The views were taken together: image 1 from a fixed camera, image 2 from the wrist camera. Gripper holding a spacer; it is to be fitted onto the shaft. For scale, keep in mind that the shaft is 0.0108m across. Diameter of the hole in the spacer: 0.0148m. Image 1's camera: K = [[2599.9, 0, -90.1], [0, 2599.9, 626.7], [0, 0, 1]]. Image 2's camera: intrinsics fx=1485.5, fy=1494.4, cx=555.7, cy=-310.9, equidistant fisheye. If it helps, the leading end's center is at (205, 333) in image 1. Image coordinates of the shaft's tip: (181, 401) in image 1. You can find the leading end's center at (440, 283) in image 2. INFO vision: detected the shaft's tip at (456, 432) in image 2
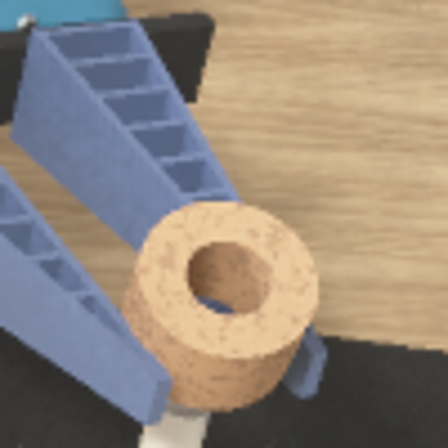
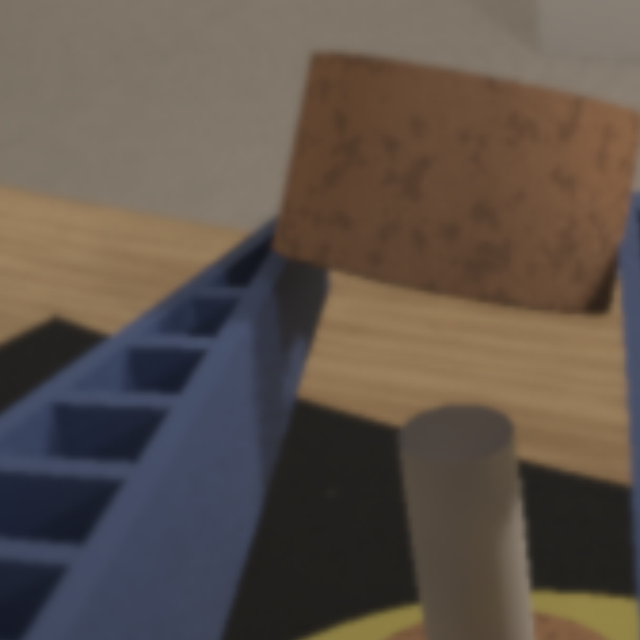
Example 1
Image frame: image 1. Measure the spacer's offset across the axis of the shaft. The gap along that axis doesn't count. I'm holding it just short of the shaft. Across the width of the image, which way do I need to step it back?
To the left.
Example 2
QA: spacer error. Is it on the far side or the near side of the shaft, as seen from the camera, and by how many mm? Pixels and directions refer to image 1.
Near side, 1 mm
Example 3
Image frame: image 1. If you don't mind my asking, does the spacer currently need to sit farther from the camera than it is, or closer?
farther
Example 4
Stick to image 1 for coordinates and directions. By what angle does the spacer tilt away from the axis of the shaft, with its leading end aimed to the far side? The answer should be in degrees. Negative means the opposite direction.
27.0
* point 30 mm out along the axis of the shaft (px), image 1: (217, 255)
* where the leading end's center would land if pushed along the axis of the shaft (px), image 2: (455, 424)
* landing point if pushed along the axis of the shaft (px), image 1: (187, 405)
